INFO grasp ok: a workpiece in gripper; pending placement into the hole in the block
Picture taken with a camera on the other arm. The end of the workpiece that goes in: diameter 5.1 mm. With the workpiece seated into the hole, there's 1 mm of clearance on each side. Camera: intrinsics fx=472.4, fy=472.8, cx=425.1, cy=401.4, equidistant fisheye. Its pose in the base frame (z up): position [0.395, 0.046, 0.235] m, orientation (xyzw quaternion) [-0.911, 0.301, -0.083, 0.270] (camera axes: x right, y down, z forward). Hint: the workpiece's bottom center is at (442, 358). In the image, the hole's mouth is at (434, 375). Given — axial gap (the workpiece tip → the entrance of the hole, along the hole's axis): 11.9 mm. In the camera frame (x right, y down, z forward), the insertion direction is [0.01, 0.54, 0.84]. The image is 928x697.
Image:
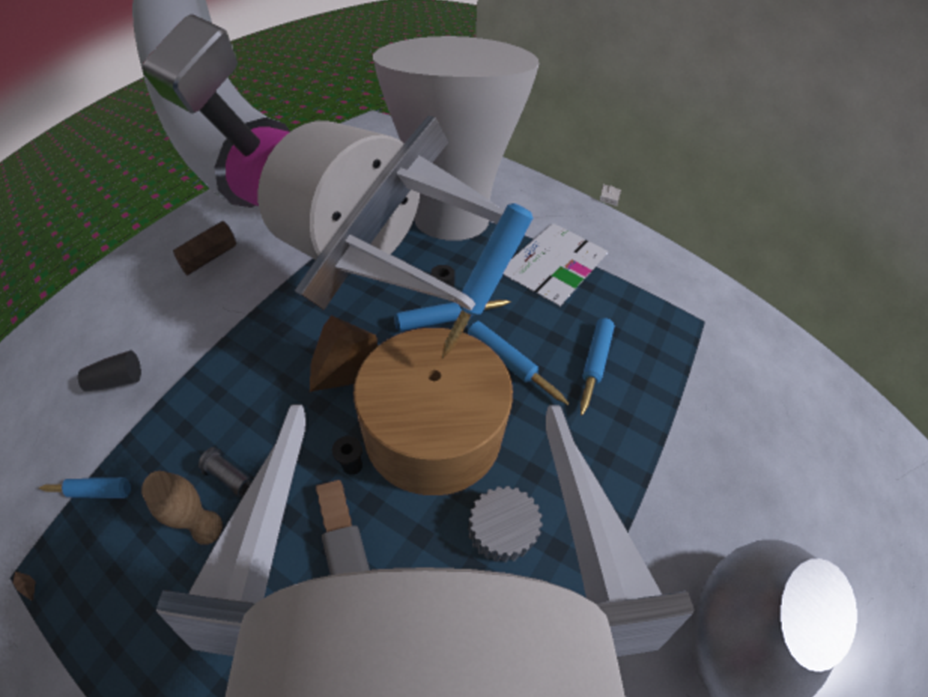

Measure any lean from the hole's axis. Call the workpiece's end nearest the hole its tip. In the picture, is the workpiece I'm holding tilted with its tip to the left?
Yes
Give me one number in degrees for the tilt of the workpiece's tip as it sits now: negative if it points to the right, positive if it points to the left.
+24°
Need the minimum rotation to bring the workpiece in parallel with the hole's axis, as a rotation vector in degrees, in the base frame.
[2, -33, 0]
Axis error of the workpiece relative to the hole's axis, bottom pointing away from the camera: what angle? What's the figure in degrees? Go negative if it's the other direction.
-24
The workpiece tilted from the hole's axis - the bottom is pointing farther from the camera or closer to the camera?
closer
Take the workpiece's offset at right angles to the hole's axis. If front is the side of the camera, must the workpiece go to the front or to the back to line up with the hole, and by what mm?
To the front, 1 mm.
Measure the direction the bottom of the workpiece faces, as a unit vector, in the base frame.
[-0.55, -0.04, -0.84]
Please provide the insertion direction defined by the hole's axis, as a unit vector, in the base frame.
[0.00, 0.00, -1.00]
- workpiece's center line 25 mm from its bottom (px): (465, 314)
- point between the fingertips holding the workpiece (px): (499, 265)
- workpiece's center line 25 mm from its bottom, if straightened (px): (443, 323)
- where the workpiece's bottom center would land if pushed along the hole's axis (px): (441, 373)
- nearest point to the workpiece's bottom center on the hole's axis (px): (434, 360)
